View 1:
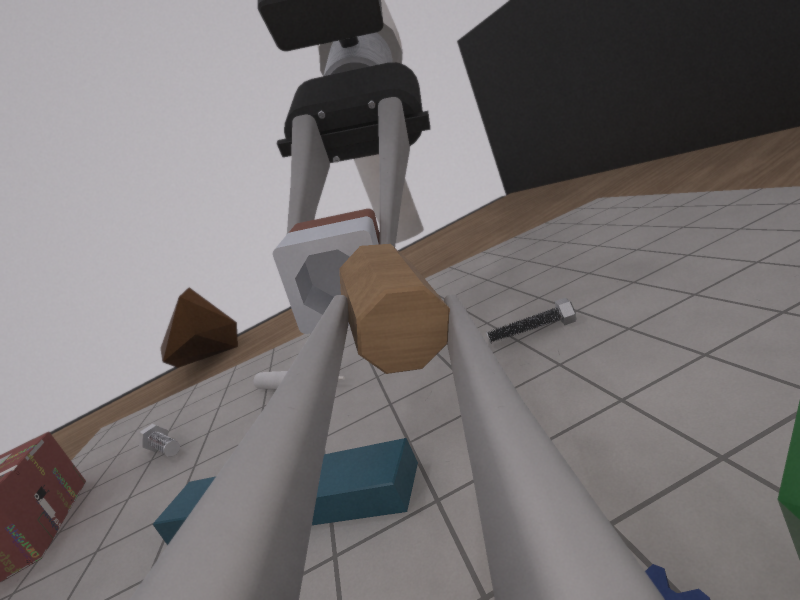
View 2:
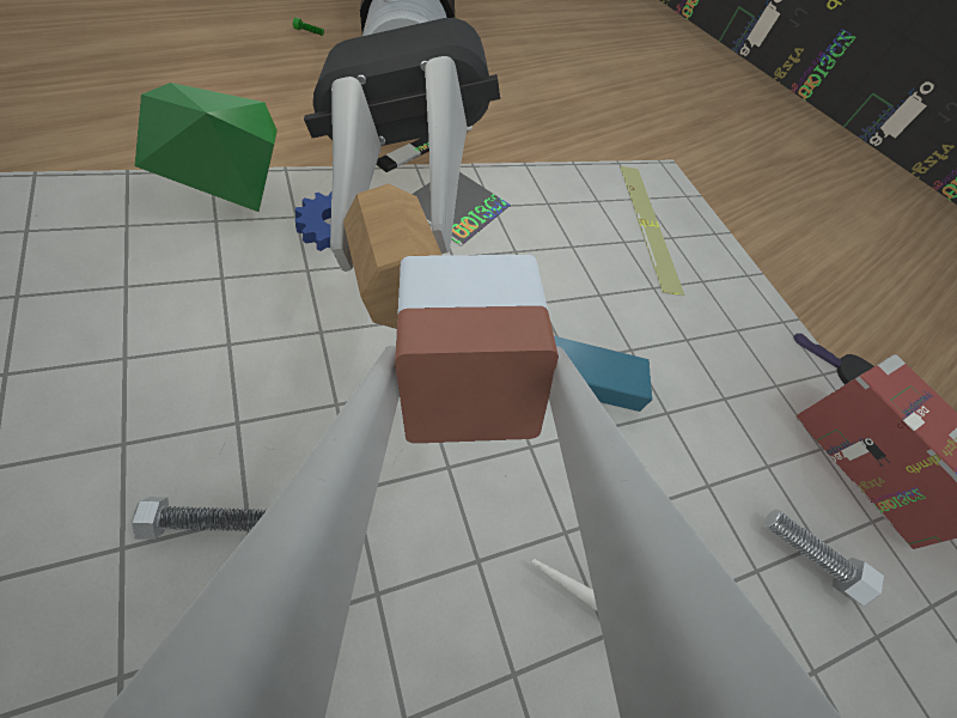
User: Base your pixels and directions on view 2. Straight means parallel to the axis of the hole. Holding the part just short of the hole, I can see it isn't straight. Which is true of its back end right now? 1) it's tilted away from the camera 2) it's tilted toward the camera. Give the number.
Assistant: 1

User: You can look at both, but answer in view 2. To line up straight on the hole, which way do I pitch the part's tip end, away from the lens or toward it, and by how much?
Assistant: Away from the lens, 1.7°

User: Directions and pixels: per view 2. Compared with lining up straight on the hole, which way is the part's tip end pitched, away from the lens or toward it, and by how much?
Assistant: Toward the lens, 1.7°

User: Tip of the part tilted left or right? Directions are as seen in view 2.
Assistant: Right

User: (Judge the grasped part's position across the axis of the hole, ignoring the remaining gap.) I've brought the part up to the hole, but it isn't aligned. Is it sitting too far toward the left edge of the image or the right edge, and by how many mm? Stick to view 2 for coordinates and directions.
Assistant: The left edge, 19.0 mm

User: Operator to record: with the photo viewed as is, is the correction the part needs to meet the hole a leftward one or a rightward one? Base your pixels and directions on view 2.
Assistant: Rightward

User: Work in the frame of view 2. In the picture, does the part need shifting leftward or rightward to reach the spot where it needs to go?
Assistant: It needs shifting rightward.
